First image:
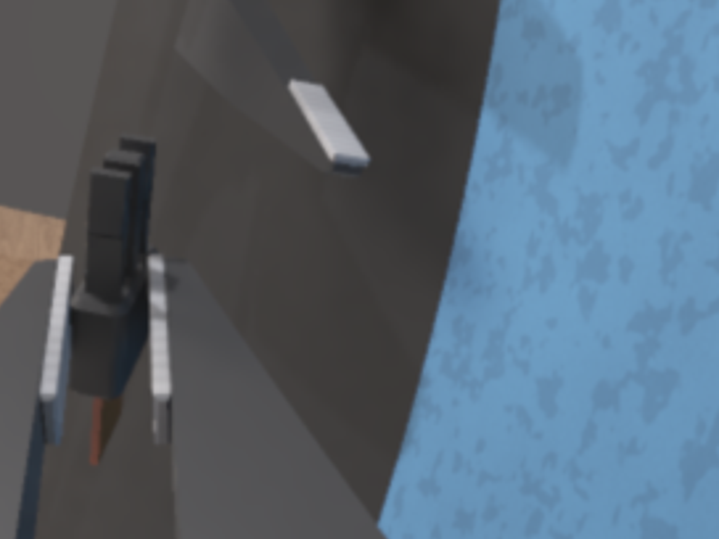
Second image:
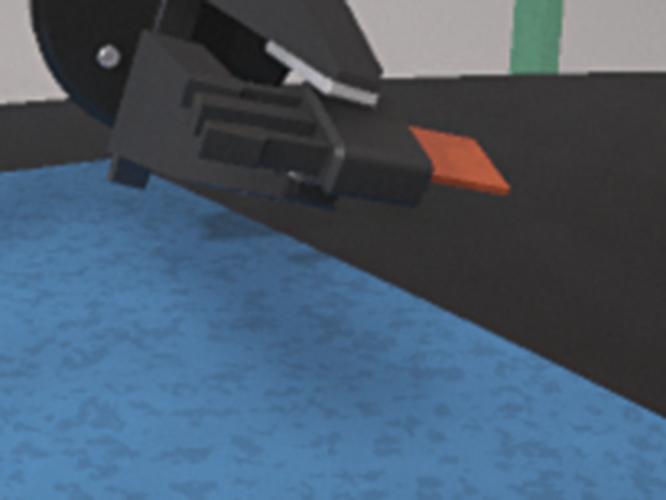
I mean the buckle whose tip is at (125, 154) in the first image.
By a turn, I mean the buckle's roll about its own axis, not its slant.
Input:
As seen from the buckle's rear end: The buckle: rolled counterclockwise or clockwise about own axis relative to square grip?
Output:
counterclockwise
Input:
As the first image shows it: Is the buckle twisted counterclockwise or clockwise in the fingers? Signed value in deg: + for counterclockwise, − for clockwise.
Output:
-14
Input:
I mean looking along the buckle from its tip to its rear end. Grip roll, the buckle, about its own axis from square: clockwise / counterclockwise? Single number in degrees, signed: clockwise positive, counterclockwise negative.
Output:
14
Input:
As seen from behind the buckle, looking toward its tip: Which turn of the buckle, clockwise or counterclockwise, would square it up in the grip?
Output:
clockwise
